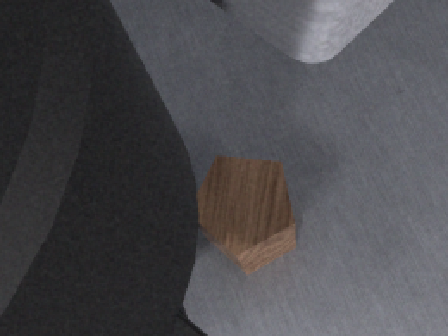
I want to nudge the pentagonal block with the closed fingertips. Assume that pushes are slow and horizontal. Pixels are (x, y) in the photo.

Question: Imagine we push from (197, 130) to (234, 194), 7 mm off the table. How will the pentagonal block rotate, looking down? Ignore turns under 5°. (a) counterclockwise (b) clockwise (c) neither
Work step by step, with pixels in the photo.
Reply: In the photo, it goes mostly down.
The center of mass is at (248, 216). Projected to the push's height, it's at (251, 223).
The push's line passes through the center of mass.
Pushing down, through the center of mass, slides it with almost no turn.
Answer: c
